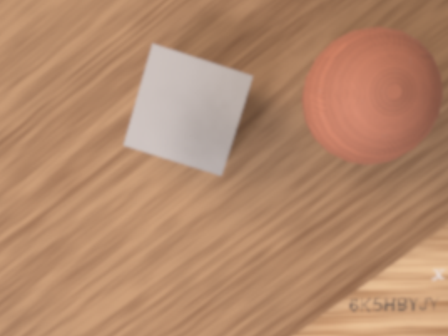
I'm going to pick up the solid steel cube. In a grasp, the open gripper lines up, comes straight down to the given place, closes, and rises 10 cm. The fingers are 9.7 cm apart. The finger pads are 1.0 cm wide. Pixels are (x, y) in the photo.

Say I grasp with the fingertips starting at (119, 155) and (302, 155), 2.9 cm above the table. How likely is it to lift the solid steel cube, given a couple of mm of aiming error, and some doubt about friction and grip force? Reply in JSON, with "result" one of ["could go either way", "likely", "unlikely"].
{"result": "could go either way"}
